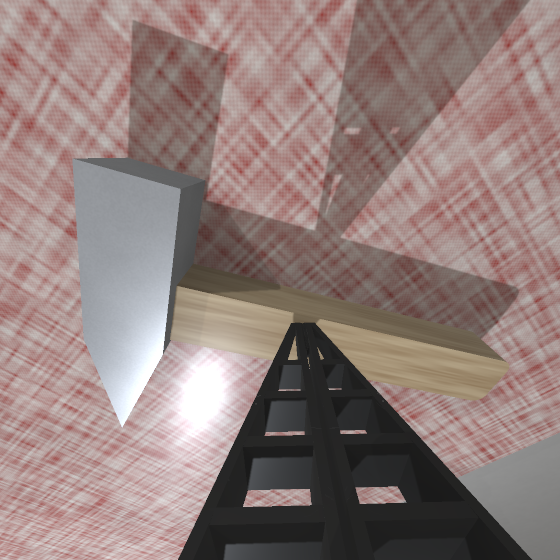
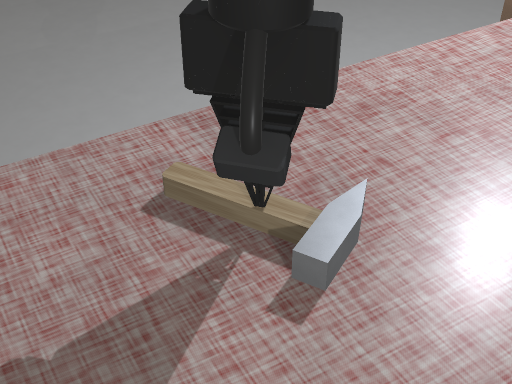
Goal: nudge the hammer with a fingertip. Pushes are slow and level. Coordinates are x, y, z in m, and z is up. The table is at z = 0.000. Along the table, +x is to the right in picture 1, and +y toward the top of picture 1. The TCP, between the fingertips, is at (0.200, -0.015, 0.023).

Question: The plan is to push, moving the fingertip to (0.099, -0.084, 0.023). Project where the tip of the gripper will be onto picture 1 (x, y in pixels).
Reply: (96, 442)

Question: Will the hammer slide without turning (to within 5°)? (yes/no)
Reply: yes
